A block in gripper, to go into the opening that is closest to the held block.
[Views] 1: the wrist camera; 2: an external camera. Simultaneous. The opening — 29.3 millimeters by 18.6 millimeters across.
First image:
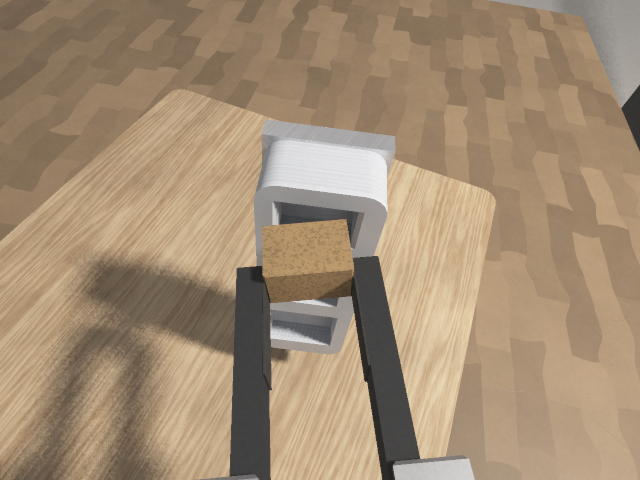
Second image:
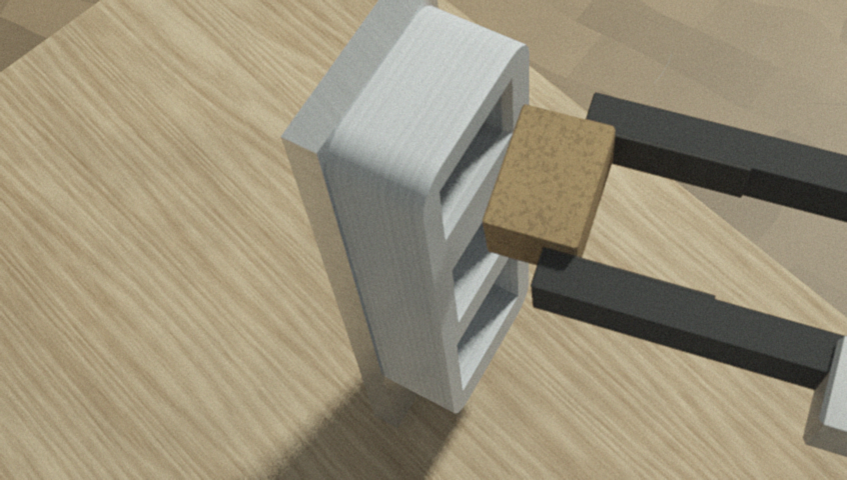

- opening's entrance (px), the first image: (315, 226)
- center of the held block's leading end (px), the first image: (305, 237)
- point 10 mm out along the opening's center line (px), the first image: (313, 247)
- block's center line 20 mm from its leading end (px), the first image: (309, 285)
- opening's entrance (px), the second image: (478, 160)
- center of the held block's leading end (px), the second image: (504, 178)
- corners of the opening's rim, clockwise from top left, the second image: (508, 88), (509, 133), (449, 230), (444, 189)
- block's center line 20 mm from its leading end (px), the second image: (592, 202)
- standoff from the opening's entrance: 8.4 mm
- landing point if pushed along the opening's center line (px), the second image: (470, 163)
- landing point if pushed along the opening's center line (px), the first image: (307, 219)
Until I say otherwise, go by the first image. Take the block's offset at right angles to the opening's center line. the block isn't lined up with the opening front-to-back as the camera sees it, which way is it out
forward, toward the camera
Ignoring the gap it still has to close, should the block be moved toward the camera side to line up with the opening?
No
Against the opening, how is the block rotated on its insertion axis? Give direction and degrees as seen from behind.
Anticlockwise 6.9°
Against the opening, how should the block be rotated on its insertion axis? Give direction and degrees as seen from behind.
Clockwise 6.9°
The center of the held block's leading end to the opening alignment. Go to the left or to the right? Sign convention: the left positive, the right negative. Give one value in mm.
-3.3
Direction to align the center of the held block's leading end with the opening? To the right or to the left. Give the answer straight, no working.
right
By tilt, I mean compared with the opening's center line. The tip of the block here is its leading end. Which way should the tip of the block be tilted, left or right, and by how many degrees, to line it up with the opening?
Right, 10.1 degrees
